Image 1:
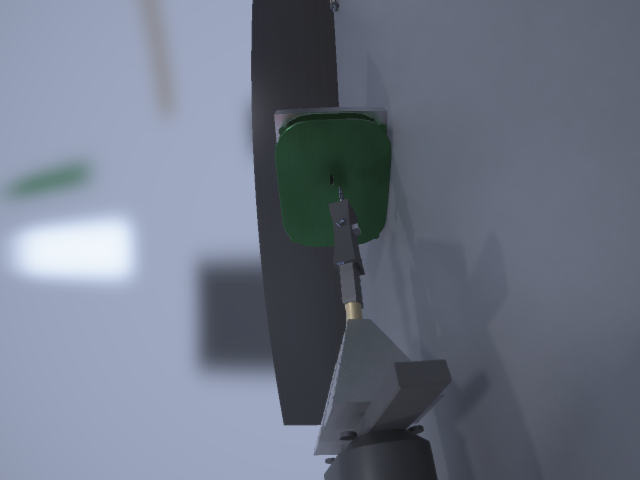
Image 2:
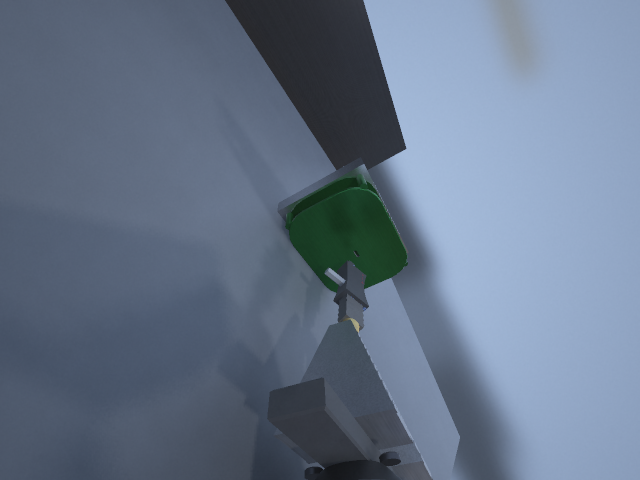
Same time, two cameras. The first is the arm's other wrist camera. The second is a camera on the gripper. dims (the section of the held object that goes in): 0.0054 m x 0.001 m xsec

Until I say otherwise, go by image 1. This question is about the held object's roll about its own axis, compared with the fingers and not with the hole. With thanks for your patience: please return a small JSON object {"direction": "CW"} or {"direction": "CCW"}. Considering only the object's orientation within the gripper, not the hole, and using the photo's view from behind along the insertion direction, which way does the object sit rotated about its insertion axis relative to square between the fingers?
{"direction": "CCW"}
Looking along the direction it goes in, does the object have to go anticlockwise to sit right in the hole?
No
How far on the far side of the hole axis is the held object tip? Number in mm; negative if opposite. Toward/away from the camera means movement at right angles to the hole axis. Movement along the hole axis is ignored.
2.0
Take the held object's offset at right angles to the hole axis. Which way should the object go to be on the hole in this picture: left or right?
left
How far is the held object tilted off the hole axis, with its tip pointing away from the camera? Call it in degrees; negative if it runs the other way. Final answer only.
-18
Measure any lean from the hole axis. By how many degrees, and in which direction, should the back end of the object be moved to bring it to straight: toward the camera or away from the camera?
18°, toward the camera
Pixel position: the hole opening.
(331, 180)
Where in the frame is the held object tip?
(340, 188)
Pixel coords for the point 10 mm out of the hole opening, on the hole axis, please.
(332, 187)
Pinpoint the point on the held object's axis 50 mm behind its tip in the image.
(349, 268)
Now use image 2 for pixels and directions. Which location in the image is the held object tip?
(351, 262)
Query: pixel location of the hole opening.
(356, 253)
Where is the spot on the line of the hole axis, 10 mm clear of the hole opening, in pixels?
(359, 263)
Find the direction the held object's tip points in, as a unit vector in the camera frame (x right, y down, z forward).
[0.11, -0.34, 0.93]
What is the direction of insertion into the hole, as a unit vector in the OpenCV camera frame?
[-0.05, -0.58, 0.81]
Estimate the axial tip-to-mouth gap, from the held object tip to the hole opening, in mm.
8.3 mm
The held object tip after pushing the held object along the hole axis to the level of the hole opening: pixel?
(349, 255)
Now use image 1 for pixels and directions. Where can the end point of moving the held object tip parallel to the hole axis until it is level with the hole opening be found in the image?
(339, 182)
